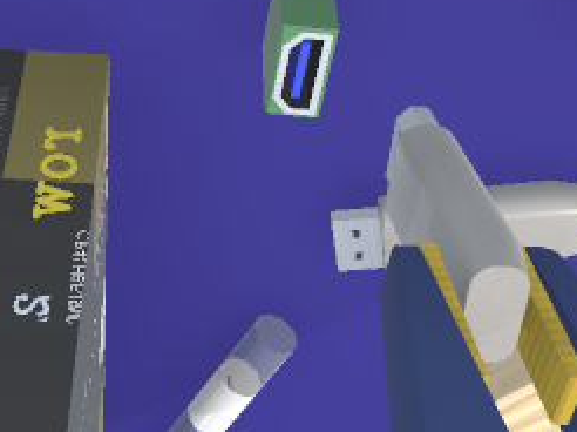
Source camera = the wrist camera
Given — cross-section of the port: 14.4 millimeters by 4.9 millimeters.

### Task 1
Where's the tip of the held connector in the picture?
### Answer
(405, 147)
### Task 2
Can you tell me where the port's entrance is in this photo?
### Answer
(300, 74)
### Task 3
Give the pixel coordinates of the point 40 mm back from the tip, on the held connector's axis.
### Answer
(479, 288)
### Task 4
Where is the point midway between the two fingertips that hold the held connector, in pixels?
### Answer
(462, 264)
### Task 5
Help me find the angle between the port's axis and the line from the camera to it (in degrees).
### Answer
40°
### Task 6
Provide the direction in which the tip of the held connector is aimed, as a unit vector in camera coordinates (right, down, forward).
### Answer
[0.04, -0.38, 0.92]
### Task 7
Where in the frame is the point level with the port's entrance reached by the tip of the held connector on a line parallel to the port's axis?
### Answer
(397, 101)
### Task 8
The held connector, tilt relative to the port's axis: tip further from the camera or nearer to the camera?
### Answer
further
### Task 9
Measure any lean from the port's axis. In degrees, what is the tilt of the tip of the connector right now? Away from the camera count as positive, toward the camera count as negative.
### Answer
+16°
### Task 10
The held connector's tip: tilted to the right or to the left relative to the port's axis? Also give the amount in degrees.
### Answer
left, 8°
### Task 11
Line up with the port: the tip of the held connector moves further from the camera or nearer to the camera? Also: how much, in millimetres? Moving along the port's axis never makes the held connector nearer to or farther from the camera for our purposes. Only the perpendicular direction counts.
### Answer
nearer, 8.0 mm
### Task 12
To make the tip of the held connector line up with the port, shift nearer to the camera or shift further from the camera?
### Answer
nearer
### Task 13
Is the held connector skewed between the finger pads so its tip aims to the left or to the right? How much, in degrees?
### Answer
right, 4°
